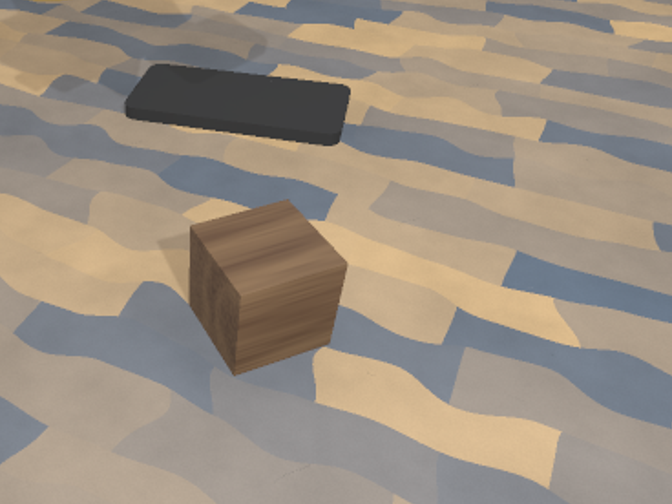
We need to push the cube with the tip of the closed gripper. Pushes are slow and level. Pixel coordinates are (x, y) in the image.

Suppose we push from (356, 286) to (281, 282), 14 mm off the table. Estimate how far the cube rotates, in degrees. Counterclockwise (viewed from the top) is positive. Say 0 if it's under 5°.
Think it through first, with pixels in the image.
In the image, it goes mostly left.
The center of mass is at (261, 286). Projected to the push's height, it's at (259, 302).
The push's line passes above the center of mass.
Pushing left, above the center of mass, turns it counterclockwise.
Answer: 24
